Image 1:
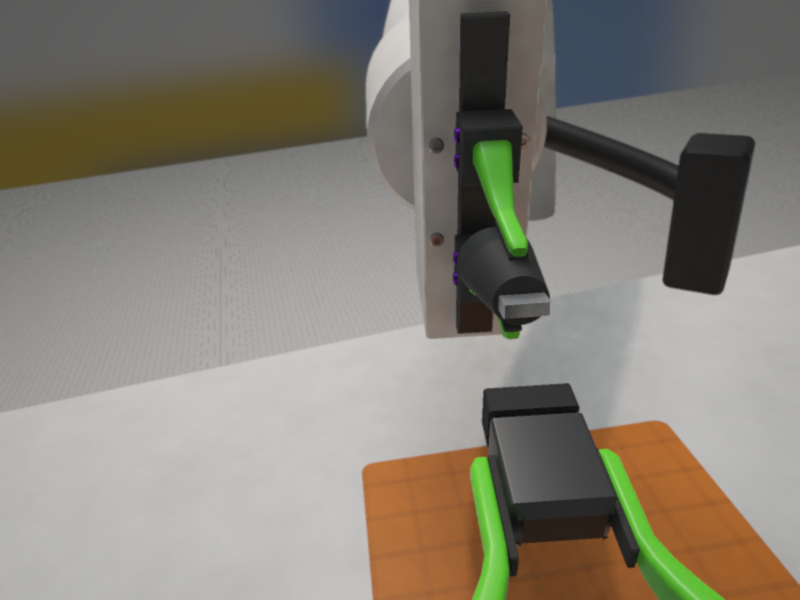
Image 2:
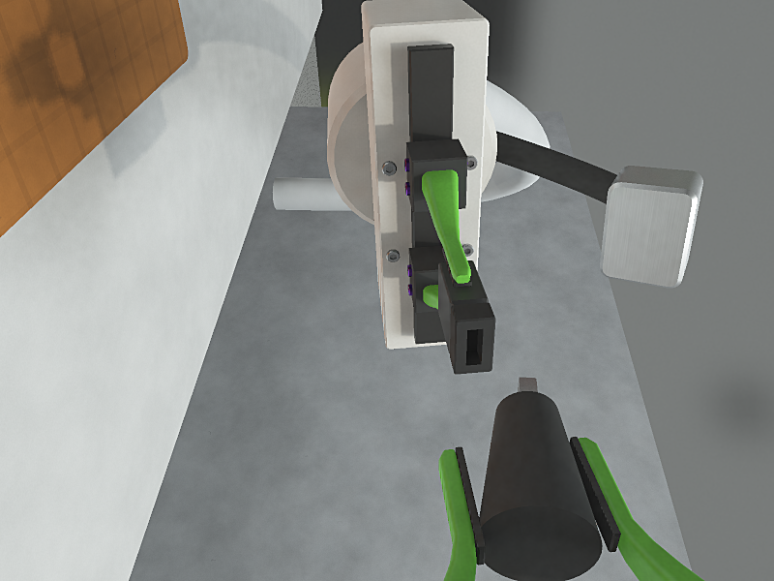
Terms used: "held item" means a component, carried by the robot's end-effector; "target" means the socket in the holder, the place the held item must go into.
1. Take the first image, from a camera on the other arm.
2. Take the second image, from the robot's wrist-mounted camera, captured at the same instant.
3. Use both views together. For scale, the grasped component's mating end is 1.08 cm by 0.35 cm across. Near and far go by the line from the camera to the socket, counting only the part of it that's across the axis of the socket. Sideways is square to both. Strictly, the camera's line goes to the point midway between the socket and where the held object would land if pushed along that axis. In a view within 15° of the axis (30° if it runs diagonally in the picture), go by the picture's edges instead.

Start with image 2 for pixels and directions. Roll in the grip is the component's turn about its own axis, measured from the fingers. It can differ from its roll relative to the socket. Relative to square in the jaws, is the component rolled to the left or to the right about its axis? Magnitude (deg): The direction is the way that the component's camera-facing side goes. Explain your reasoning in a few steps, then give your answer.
Across its tip, its midline runs from [517, 395] to [533, 395]
Square in the fingers, that would run from [517, 395] to [533, 396]
So it's rolled about 0°
Answer: 0°
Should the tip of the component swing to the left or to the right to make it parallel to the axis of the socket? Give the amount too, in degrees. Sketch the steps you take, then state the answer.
Tip at [525, 395]
30 mm back along its center line: [535, 522]
If it were straight, that would be at [573, 520]
The difference has a component of 36.4 px to the left
At about 6.02 px/mm, that's 36.4 / 6.02 = 6.0 mm
Its back end leans asin(6.0 / 30) = 12° that way, so its tip points to the right
Answer: left, 12°
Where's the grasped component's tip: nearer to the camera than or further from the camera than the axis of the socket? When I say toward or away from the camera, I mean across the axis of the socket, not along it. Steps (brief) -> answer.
Image 2: tip at [525, 395], socket at [474, 347]
Image 1: tip at [527, 310], socket at [524, 402]
Let g be the gap along the axis, d the offset away from image 2's camera, and s the offset to the right in image 2
s ≈ 7.2 mm
In image 2 it looks 12.5 mm out along the axis: 0.65 g + 0.76 d - 0.03 s = 12.5
In image 1 it looks 6.8 mm across the axis (right is positive): -0.83 d + 0.56 s = 6.8
Solving: g = 23.5 mm, d = -3.3 mm
Answer: nearer
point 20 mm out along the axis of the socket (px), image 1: [505, 341]
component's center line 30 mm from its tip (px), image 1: [499, 267]
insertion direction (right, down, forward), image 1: [0.05, 0.56, -0.83]
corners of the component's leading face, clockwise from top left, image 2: [519, 377], [535, 377], [530, 413], [515, 412]
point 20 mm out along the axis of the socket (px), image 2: [492, 405]
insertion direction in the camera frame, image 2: [-0.08, -0.55, 0.83]
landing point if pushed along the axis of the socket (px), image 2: [499, 328]
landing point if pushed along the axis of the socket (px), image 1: [554, 379]
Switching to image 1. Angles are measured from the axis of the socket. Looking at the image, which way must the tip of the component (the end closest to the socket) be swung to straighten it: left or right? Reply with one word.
left
